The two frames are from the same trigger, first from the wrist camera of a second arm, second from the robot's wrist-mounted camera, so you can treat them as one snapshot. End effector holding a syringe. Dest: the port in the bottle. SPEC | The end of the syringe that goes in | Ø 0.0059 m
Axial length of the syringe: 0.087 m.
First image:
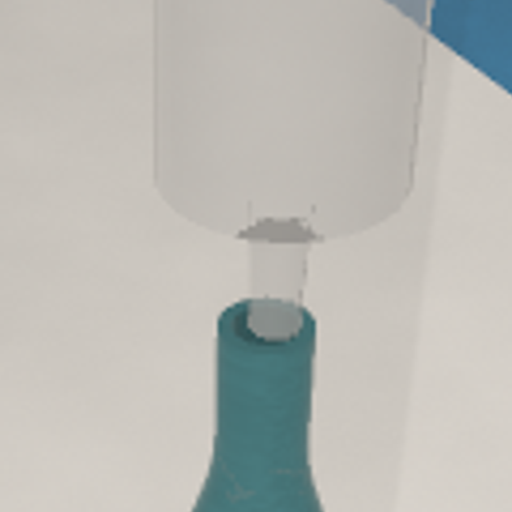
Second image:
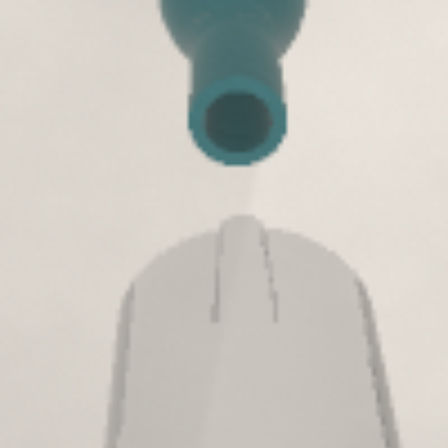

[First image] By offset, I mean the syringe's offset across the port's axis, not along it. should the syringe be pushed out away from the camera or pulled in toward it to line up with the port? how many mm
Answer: pushed out away from the camera, 9.1 mm
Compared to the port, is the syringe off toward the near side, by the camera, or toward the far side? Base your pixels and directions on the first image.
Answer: Toward the near side, 9.1 mm.
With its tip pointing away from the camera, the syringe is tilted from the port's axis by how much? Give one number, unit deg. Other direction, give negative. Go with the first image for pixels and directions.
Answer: 0
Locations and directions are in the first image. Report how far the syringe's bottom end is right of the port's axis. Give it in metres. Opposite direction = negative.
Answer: 0.0008
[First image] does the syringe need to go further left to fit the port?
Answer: yes
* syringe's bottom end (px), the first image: (274, 325)
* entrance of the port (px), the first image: (266, 325)
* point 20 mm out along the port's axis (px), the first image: (273, 153)
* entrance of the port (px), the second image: (238, 122)
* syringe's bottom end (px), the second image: (241, 234)
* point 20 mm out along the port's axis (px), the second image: (242, 227)
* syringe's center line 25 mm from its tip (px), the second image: (249, 396)
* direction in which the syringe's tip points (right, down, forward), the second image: [-0.05, -0.56, 0.83]
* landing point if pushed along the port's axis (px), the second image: (240, 200)
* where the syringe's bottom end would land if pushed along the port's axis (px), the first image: (272, 380)
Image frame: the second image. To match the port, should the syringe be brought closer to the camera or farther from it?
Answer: Closer
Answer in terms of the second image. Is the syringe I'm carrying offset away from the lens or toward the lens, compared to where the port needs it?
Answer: It's offset away from the lens.
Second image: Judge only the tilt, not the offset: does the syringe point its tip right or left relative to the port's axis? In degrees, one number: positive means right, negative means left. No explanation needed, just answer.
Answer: 0
